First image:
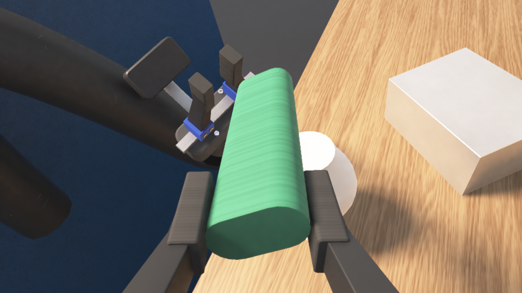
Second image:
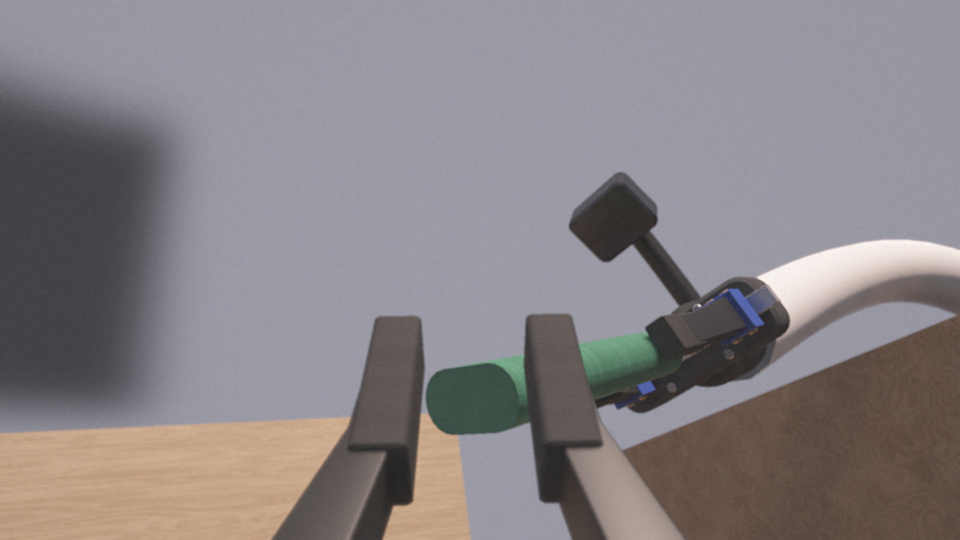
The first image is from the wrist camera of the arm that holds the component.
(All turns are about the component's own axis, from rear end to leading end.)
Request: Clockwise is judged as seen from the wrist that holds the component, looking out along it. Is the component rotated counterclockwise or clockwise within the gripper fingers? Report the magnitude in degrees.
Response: Counterclockwise, 23 deg

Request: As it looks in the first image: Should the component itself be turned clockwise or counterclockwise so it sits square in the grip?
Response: Clockwise
